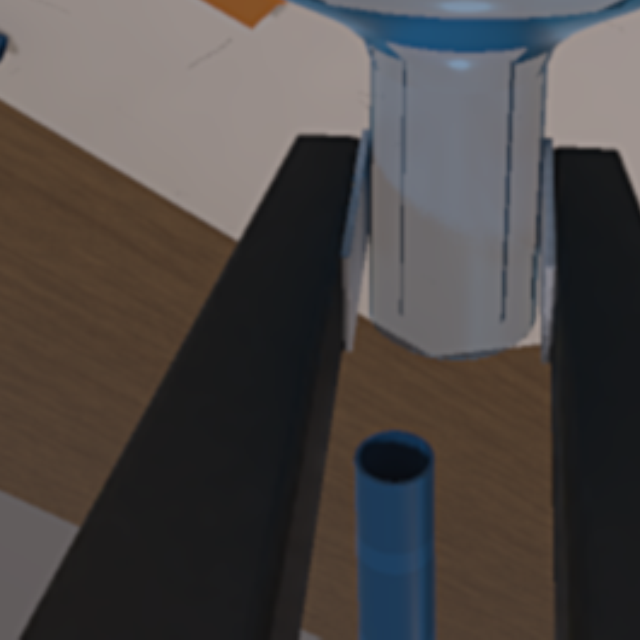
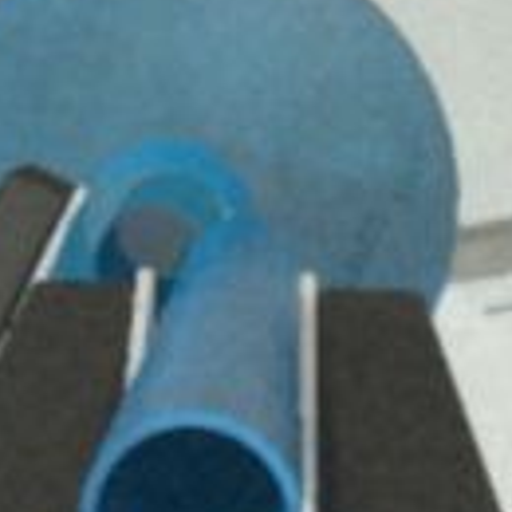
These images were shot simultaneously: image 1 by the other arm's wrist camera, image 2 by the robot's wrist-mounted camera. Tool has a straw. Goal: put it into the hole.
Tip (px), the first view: x=394, y=457
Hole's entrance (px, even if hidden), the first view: x=452, y=311
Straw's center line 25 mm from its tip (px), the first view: x=396, y=616
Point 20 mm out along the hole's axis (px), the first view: x=448, y=461
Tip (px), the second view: x=242, y=273
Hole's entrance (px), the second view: x=153, y=265
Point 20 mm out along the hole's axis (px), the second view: x=140, y=299
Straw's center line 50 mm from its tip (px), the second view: x=225, y=356
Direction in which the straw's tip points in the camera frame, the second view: [0.09, 0.04, 1.00]
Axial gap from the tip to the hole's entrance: 25 mm
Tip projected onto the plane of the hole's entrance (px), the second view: x=247, y=234
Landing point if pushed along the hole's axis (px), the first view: x=396, y=274
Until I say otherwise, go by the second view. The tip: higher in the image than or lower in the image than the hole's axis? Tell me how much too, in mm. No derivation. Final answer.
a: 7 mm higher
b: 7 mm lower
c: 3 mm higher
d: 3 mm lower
c
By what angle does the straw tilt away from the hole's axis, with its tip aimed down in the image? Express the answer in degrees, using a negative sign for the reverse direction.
2
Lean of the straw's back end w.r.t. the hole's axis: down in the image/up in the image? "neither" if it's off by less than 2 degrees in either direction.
Up
